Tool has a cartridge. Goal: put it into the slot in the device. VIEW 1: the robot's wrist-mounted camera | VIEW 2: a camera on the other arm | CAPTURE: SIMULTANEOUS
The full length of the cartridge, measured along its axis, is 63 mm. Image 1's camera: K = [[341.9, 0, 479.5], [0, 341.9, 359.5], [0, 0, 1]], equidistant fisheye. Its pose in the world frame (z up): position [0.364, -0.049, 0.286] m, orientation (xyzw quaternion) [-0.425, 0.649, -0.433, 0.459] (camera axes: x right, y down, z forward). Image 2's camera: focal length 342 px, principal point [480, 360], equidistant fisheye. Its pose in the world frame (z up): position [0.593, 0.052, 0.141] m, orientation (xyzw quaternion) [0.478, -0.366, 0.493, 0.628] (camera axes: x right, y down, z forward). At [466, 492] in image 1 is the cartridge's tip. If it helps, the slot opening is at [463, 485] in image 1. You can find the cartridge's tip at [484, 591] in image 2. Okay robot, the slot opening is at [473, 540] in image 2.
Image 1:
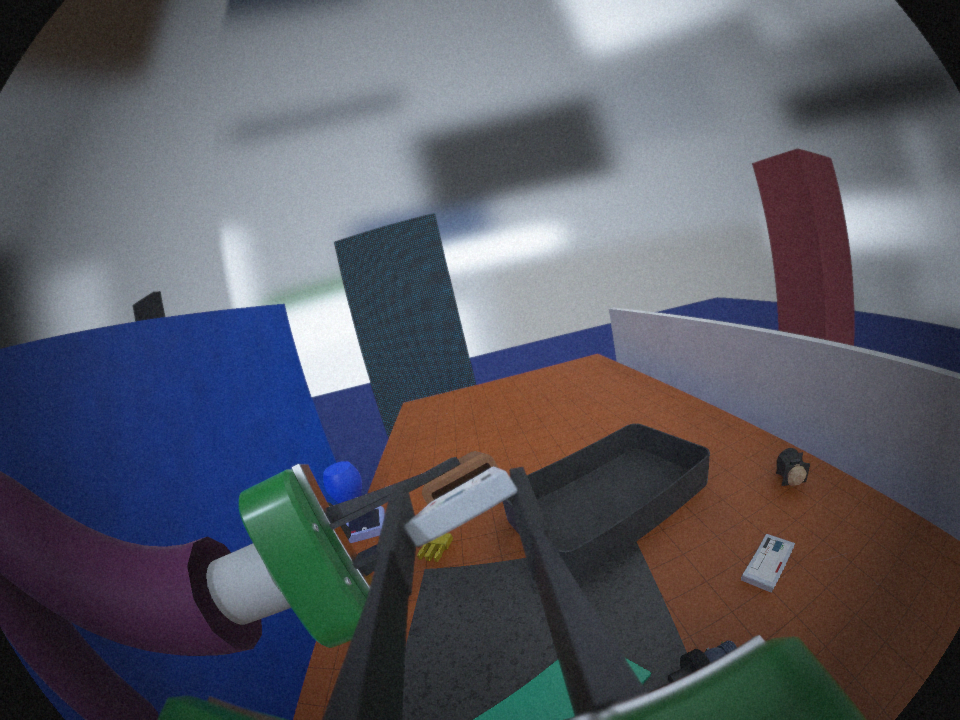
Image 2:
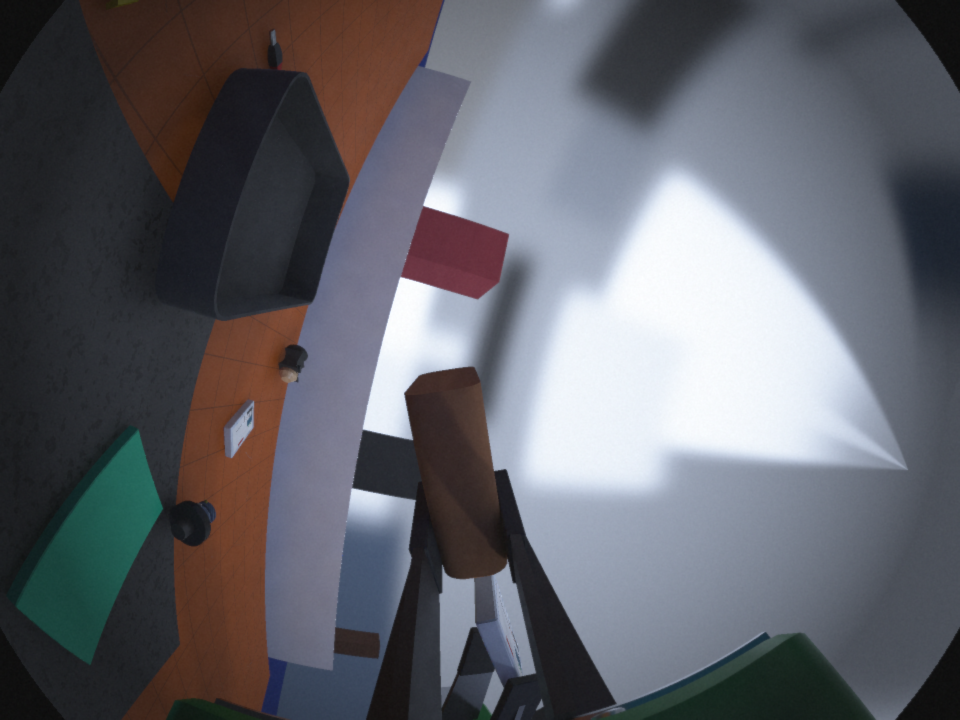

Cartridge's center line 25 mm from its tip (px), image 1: [464, 497]
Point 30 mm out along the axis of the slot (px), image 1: [467, 492]
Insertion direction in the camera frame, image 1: [-0.11, 0.24, 0.97]
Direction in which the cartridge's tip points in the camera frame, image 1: [-0.01, 0.29, 0.96]
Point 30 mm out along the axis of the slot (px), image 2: [485, 595]
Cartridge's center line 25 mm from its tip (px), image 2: [497, 629]
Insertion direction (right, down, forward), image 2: [-0.15, -0.98, -0.10]
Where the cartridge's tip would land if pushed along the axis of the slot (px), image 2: [473, 541]
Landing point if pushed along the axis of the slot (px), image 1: [462, 485]

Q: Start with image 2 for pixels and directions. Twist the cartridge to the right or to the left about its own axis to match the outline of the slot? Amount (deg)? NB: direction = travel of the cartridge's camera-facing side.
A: Right, 1°

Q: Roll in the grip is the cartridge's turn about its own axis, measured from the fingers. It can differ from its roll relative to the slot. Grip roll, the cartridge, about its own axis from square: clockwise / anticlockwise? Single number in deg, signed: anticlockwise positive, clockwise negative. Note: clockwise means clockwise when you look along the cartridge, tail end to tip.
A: 22

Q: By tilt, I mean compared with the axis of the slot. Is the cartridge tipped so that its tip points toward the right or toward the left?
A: Its tip points toward the left.

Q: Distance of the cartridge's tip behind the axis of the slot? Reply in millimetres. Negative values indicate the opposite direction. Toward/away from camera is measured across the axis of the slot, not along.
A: 0

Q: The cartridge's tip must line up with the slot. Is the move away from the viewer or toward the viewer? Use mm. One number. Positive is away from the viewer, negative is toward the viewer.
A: 0

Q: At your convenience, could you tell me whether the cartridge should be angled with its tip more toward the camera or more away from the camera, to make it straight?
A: Toward

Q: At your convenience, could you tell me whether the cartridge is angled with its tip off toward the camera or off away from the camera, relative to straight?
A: Away

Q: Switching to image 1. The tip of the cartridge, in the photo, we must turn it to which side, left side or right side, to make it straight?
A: left
